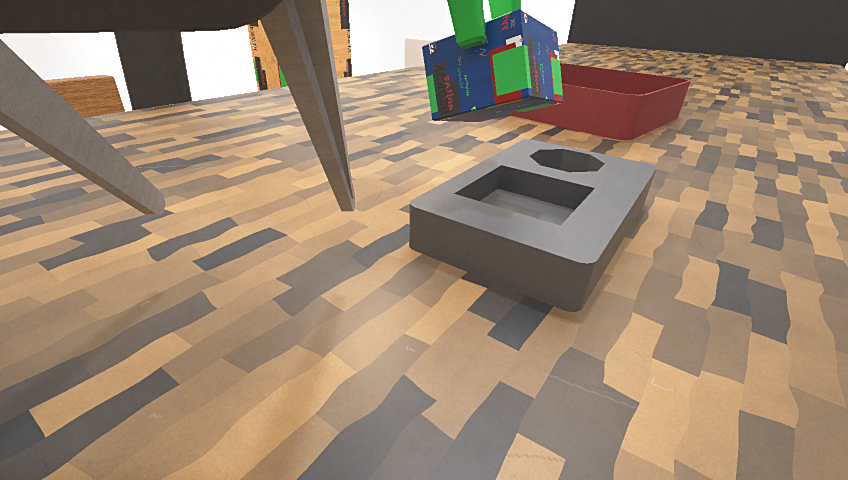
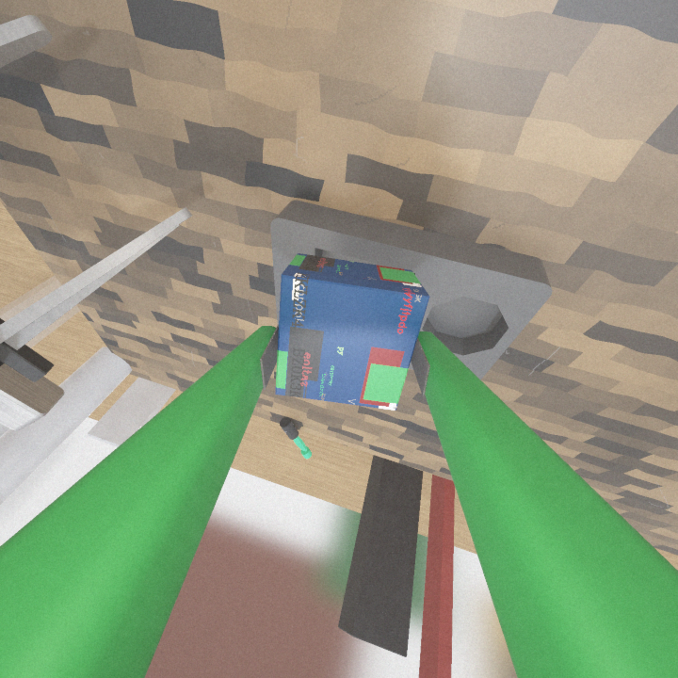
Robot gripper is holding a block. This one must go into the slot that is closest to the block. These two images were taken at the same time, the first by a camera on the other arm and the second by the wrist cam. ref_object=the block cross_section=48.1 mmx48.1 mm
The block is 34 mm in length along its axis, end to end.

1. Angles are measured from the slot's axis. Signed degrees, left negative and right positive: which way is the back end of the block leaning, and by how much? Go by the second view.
+8°
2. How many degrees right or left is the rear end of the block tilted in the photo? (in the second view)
8° right.
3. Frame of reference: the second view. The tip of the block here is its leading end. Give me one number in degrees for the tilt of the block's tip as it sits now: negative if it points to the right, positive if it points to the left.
+8°
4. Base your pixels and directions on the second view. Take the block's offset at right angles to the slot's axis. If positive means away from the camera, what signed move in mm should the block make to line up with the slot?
+20.7 mm
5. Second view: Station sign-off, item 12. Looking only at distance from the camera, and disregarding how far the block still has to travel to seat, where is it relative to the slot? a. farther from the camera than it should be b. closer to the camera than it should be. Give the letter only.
b
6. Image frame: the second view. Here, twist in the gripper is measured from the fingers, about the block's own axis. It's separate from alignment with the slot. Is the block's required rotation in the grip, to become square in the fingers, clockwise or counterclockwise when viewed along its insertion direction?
Counterclockwise
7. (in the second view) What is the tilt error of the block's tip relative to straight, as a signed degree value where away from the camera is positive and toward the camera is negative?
+22°
